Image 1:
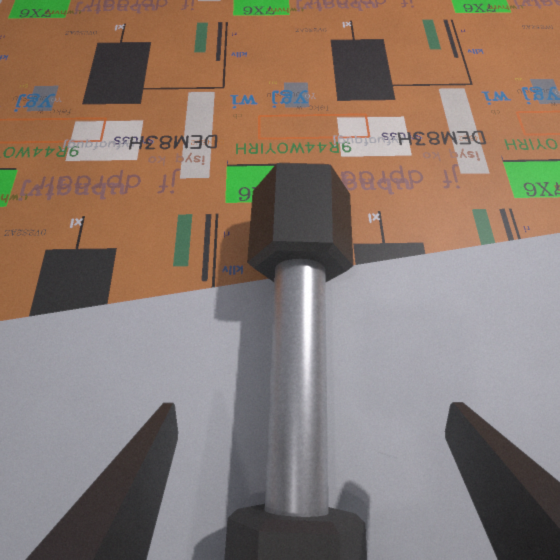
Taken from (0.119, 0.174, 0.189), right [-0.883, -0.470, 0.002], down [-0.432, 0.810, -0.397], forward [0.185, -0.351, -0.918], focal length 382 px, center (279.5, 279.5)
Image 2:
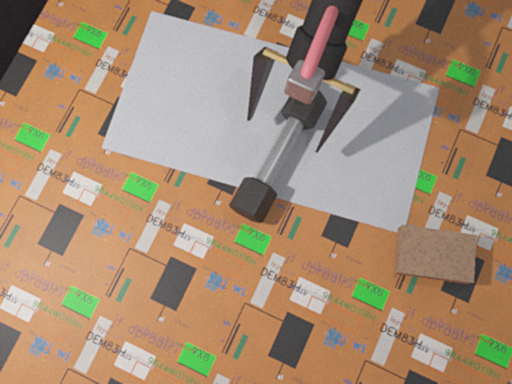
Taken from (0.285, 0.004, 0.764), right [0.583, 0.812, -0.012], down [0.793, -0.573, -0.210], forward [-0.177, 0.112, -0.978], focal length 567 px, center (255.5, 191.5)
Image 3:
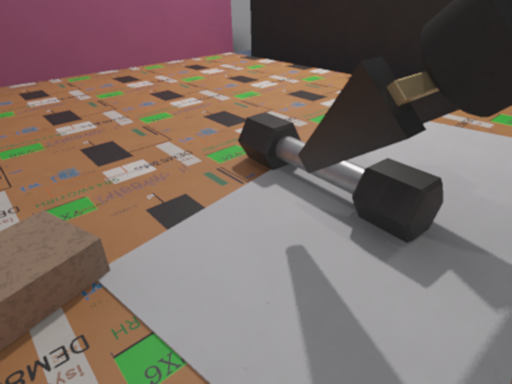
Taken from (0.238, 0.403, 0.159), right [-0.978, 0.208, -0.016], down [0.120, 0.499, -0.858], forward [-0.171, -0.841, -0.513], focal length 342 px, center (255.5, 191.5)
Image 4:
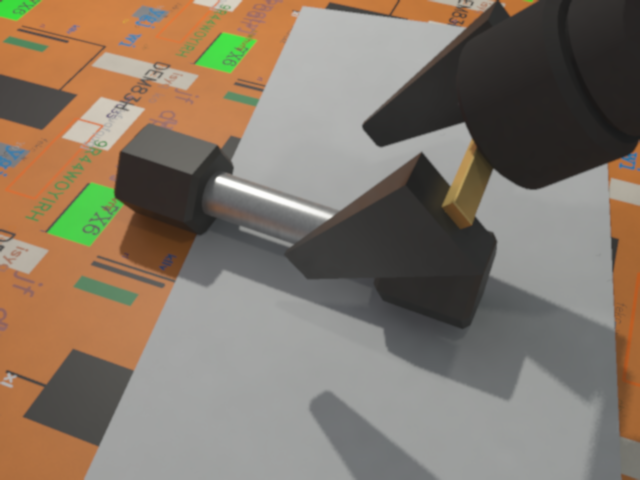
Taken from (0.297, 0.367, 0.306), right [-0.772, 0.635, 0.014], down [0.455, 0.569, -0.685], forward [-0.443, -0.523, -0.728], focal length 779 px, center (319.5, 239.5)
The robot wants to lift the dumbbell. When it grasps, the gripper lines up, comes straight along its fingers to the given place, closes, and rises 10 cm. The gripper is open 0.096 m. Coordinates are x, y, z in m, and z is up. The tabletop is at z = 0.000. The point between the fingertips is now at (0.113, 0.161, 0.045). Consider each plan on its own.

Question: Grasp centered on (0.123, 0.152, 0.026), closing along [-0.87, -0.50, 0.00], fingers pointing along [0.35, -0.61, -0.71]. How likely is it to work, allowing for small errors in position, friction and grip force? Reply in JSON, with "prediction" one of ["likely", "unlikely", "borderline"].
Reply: {"prediction": "borderline"}

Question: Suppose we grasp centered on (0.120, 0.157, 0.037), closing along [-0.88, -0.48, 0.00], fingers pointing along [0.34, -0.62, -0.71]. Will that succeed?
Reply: No.

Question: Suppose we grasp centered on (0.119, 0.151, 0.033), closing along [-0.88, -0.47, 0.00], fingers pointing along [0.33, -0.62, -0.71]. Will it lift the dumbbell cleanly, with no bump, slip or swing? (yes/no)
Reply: no
